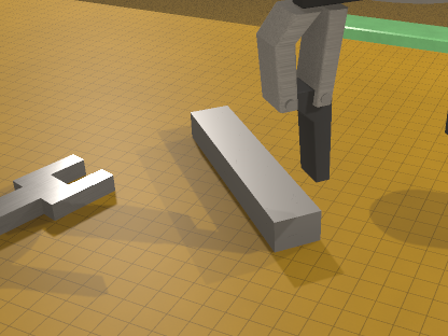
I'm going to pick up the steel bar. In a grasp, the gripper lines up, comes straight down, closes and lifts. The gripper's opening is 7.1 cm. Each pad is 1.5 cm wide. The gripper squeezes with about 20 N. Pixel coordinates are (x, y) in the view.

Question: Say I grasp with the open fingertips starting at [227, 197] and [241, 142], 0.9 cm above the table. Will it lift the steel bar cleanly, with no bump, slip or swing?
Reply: No
